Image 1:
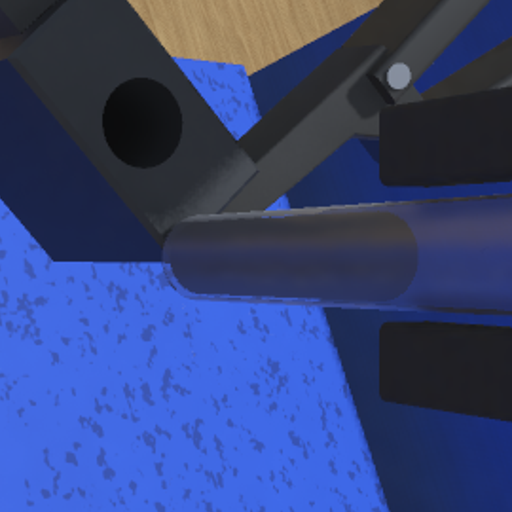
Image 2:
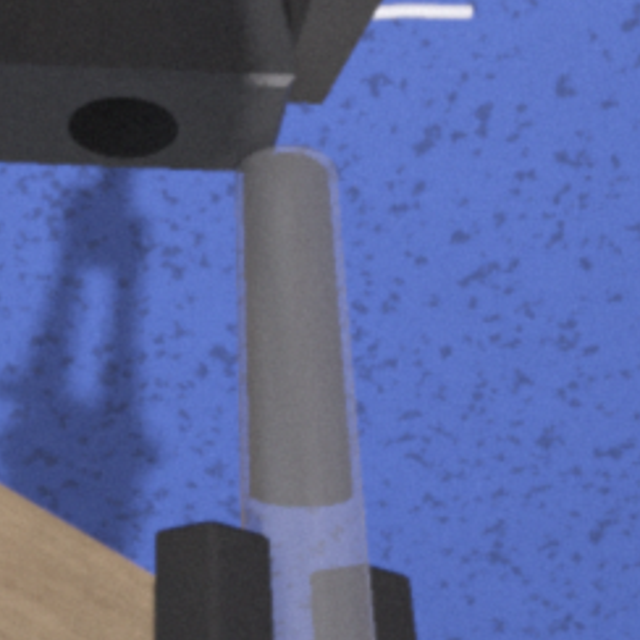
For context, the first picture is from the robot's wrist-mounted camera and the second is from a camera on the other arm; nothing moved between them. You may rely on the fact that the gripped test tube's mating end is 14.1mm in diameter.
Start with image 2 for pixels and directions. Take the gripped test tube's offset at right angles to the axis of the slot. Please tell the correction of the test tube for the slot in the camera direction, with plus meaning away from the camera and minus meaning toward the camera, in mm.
-10.2 mm
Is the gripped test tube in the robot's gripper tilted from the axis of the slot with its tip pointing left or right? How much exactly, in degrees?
right, 0.7°
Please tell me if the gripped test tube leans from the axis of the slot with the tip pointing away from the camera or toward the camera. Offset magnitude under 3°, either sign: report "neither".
neither
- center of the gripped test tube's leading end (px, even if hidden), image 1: (196, 258)
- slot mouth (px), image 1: (142, 123)
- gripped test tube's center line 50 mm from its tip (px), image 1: (409, 255)
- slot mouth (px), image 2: (123, 128)
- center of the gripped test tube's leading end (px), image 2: (284, 168)
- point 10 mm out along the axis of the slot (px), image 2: (120, 193)
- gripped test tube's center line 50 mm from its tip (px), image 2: (303, 541)
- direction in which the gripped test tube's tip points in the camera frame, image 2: [0.04, -0.83, 0.55]
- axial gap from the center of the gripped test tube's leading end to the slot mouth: 0.2 mm
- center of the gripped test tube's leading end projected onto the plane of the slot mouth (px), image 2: (284, 166)
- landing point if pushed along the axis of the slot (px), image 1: (195, 258)
